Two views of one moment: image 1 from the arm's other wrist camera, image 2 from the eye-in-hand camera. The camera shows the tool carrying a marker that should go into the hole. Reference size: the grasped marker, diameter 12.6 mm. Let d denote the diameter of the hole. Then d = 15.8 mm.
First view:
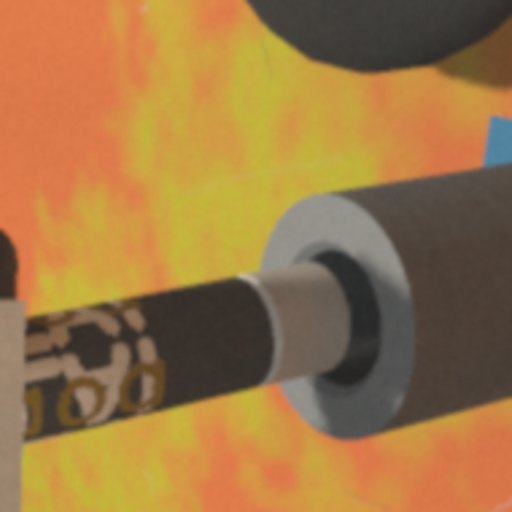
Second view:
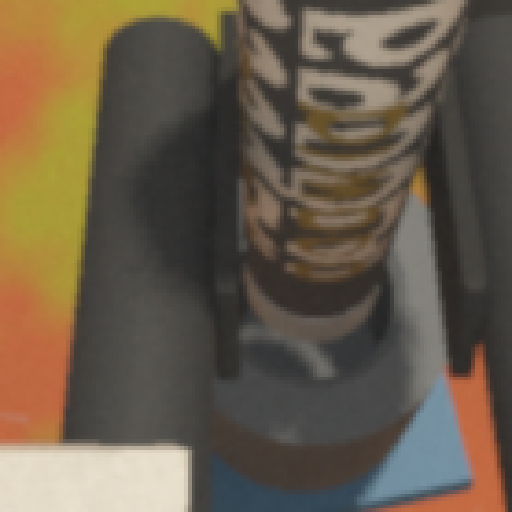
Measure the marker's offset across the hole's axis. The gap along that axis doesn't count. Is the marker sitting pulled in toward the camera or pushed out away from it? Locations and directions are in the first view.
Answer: Pushed out away from the camera, 1.0 mm.

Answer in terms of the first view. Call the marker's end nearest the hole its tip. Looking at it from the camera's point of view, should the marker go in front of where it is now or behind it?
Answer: front

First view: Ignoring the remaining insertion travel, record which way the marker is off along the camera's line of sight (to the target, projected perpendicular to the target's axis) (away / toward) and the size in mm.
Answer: Away, 1.0 mm

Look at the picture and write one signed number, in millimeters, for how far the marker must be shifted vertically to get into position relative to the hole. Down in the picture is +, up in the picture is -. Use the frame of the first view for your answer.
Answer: +0.7 mm

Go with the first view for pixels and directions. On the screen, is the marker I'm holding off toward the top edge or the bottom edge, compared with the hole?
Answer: top
